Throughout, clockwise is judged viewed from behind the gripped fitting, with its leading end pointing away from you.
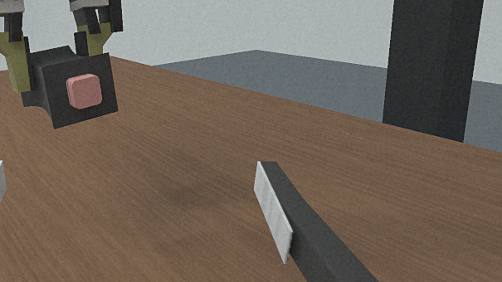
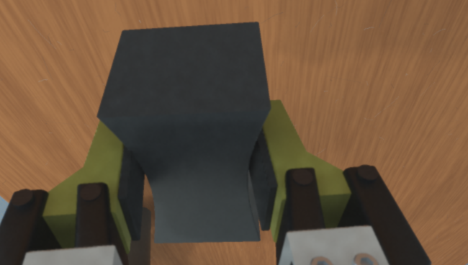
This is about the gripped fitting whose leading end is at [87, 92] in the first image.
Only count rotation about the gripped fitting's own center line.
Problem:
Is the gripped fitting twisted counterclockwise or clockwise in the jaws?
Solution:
Clockwise
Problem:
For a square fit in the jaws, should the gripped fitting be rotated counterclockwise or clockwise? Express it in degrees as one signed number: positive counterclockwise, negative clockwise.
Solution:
5
